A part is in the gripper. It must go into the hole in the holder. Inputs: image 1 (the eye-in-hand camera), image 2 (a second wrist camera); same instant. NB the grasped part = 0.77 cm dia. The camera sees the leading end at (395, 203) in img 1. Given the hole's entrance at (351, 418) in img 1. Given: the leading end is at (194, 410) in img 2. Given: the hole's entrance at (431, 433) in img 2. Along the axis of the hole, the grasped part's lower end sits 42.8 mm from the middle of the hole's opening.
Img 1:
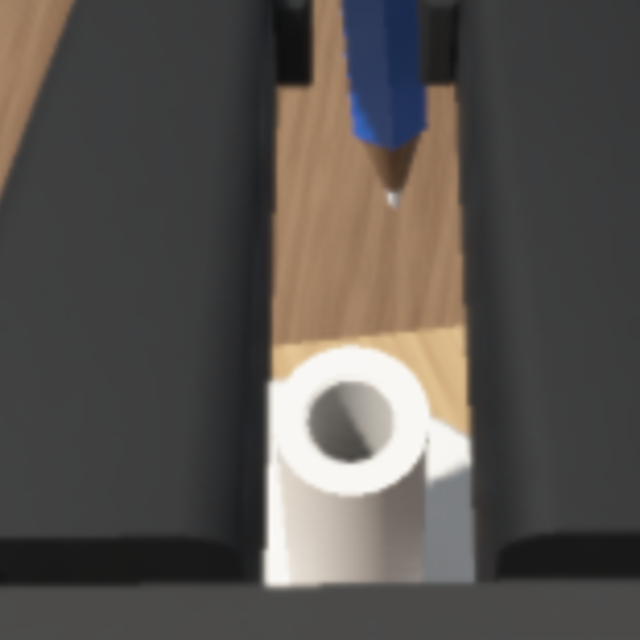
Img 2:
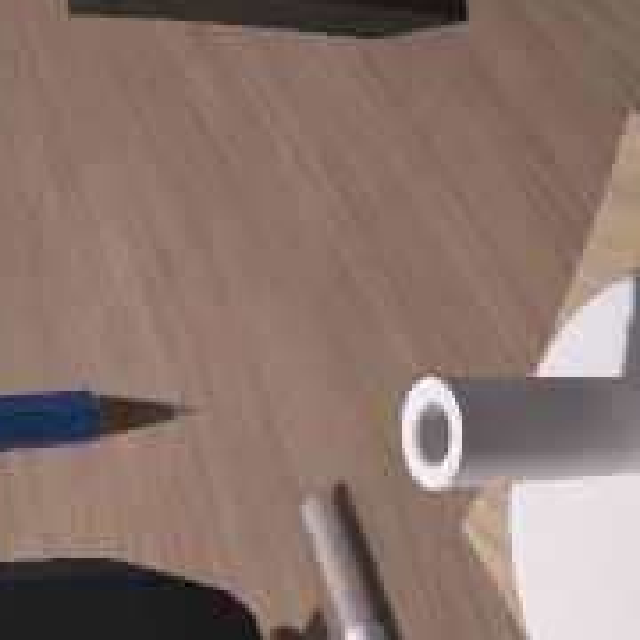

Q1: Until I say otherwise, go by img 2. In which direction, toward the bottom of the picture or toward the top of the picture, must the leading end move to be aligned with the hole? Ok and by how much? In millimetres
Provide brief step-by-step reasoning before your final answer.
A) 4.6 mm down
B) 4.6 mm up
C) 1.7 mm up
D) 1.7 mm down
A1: Leading end at (194, 410), hole at (431, 433)
Gap along the axis ≈ 42.8 mm
Pushed straight in, it lands at (437, 403)
Its miss has a component of 29.8 px toward the top of the picture
Scale that way ≈ 6.48 px/mm
Offset = 29.8 / 6.48 = 4.6 mm
Answer: A

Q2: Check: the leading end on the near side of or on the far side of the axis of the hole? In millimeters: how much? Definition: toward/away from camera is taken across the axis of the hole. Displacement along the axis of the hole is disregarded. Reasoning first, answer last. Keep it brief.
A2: Img 2: leading end at (194, 410), hole at (431, 433)
Img 1: leading end at (395, 203), hole at (351, 418)
Let g be the gap along the axis, d the offset away from img 2's camera, and s the offset downward in img 2
s ≈ -4.6 mm
In img 2 it looks 33.6 mm out along the axis: 0.81 g + 0.58 d + 0.01 s = 33.6
In img 1 it looks 4.7 mm across the axis (right is positive): -0.71 d - 0.71 s = 4.7
Solving: g = 43.0 mm, d = -2.0 mm
Answer: near side, 2.0 mm

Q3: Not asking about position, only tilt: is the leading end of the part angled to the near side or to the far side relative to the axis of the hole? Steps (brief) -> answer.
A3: Leading end at (194, 410)
20 mm back along its center line: (58, 419)
If it were straight, that would be at (59, 415)
The difference has a component of 1.3 px to the far side
At about 1.78 px/mm, that's 1.3 / 1.78 = 0.7 mm
Its tail end leans asin(0.7 / 20) = 2° that way, so its leading end points to the near side
Answer: near side
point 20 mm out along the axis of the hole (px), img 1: (349, 334)
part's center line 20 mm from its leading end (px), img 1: (386, 83)
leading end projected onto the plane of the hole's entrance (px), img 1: (392, 402)

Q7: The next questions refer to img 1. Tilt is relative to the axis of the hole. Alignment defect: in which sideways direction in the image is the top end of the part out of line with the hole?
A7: Left
